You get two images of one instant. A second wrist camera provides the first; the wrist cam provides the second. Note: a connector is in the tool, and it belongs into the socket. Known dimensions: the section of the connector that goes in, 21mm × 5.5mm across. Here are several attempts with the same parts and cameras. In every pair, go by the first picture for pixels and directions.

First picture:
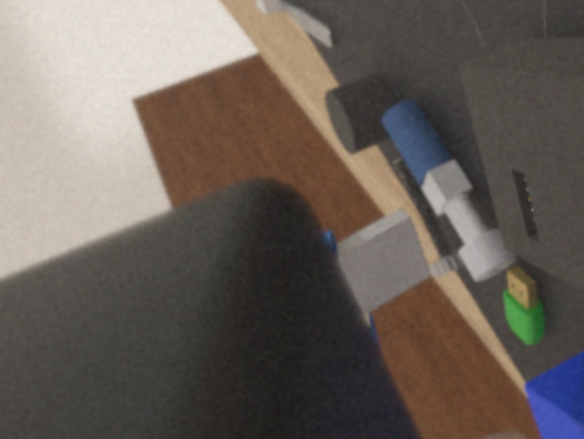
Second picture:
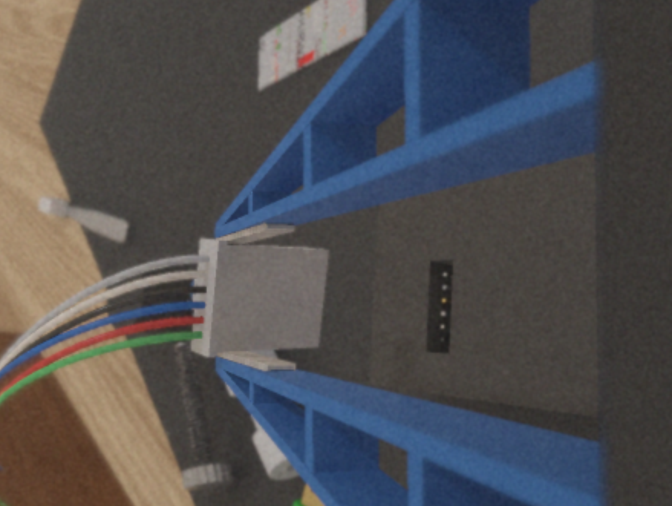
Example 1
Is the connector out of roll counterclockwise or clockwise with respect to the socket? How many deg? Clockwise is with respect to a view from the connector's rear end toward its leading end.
clockwise, 9 degrees

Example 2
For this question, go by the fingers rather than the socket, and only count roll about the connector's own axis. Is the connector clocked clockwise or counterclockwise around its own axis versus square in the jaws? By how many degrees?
clockwise, 9 degrees

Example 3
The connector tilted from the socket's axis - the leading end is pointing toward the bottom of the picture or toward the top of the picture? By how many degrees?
up, 5 degrees

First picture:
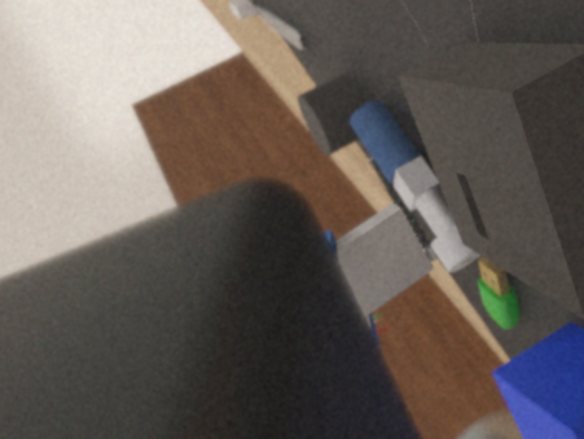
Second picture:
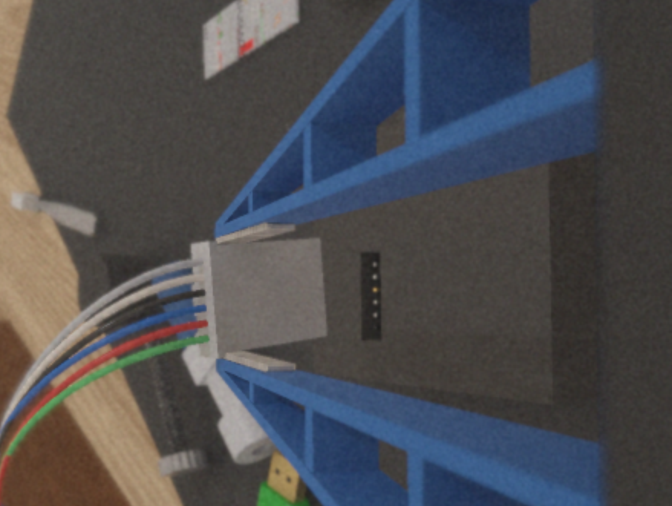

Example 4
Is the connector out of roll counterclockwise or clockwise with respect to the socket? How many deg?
0 degrees

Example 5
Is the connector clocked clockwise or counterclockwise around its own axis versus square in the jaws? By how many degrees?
0 degrees

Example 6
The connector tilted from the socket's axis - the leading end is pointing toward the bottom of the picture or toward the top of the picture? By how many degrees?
up, 5 degrees

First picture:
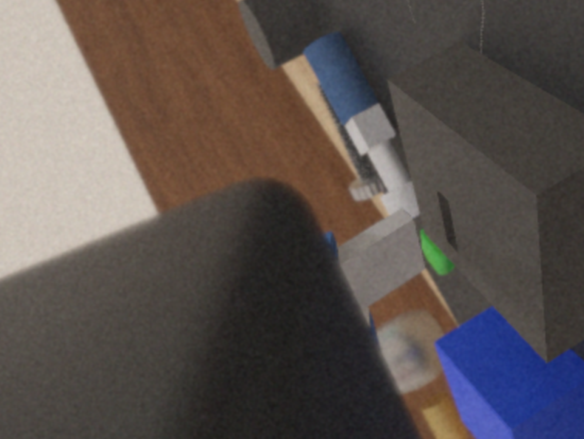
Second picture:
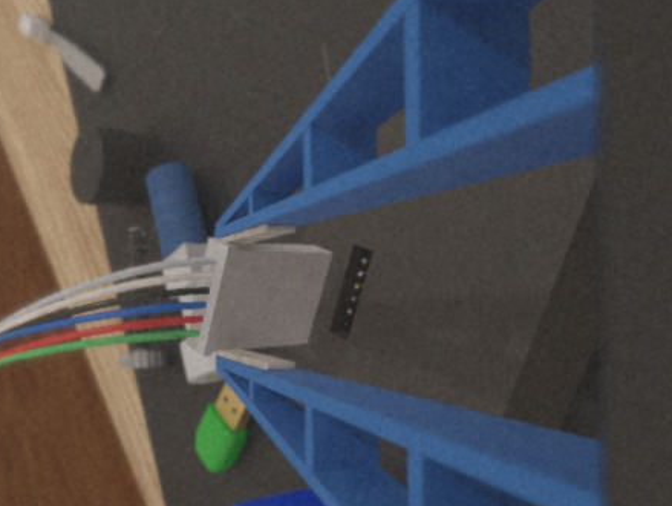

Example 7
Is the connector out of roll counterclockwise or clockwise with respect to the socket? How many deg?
clockwise, 1 degree

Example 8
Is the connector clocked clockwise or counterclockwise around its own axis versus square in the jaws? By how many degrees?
clockwise, 21 degrees

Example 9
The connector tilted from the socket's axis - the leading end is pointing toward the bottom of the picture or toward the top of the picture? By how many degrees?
up, 3 degrees

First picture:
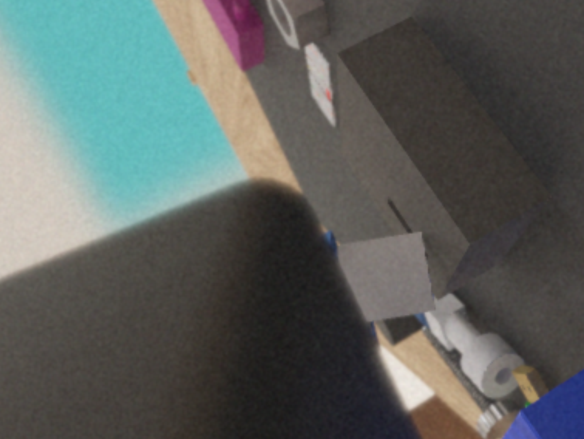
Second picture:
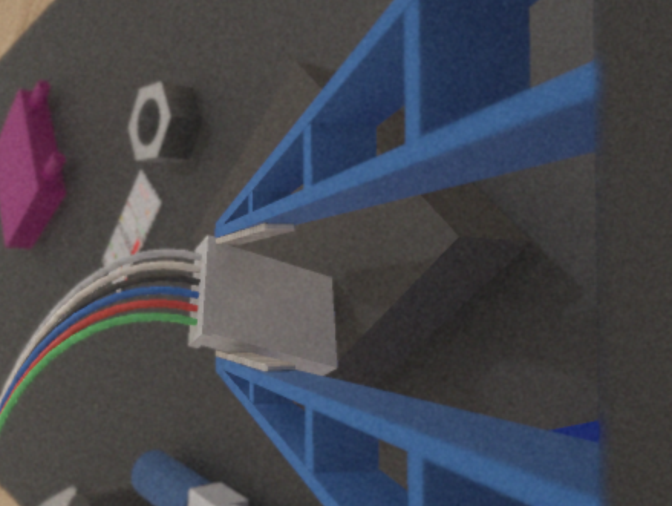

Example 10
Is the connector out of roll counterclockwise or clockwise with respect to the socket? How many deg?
clockwise, 17 degrees

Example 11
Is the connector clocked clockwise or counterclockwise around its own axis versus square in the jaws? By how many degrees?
counterclockwise, 27 degrees

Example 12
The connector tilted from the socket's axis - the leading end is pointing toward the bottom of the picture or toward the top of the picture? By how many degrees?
down, 20 degrees
